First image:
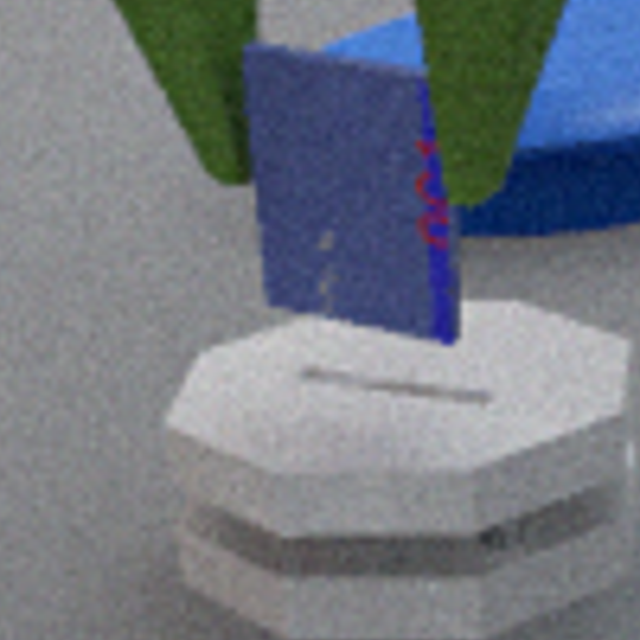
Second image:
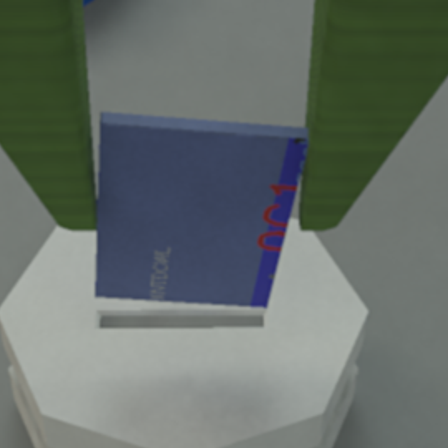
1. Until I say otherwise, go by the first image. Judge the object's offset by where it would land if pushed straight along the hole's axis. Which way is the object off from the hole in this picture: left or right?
left
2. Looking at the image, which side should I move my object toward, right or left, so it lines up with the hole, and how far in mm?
Right, 2.8 mm
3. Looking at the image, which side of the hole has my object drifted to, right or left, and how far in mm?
Left, 2.8 mm
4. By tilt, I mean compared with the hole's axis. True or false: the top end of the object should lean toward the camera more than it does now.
False
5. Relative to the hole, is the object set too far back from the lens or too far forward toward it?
Too far forward toward the lens, 4.6 mm.
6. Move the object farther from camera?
Yes
